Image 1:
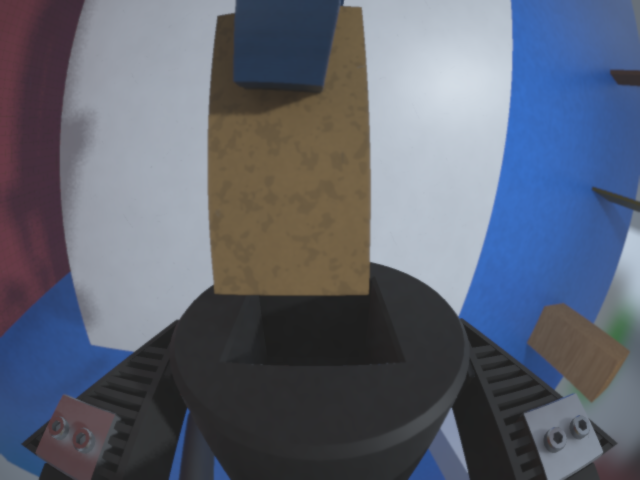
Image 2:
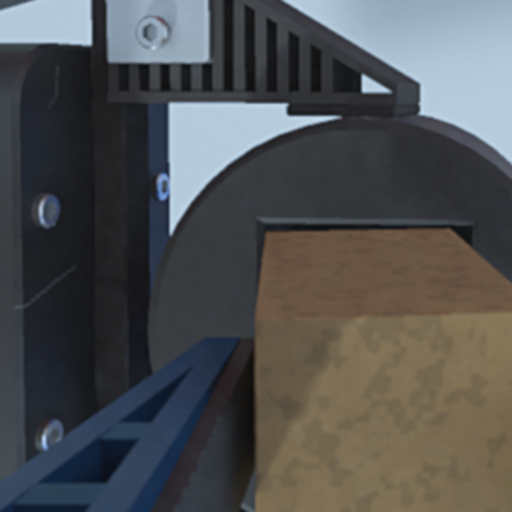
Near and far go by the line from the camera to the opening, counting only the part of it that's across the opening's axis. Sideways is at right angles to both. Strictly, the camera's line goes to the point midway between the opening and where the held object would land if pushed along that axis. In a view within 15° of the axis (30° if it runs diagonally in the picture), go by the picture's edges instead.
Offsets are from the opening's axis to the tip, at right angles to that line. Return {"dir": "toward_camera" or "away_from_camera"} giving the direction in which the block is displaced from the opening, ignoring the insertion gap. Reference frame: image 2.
{"dir": "toward_camera"}
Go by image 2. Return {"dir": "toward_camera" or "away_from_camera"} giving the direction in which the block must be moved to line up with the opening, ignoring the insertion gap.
{"dir": "away_from_camera"}
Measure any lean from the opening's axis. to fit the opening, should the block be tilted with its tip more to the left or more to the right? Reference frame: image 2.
right
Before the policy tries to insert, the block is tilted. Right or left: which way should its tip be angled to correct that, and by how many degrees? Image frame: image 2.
Right, 10.4 degrees
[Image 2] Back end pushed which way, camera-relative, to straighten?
Away from the camera.
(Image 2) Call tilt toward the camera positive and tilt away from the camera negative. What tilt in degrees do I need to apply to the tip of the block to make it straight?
+5.5°
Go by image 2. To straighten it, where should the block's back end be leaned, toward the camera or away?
It should be leaned away from the camera.
